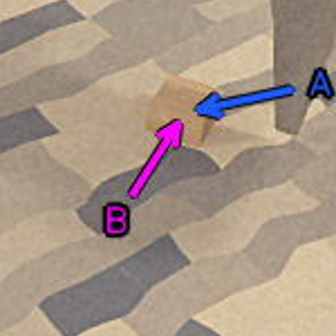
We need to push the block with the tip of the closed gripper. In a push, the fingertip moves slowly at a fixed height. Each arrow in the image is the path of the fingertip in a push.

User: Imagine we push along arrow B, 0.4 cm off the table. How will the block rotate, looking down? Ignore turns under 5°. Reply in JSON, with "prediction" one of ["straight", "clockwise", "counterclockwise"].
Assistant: {"prediction": "straight"}

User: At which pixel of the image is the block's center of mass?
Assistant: (184, 110)

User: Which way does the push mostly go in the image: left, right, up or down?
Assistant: up
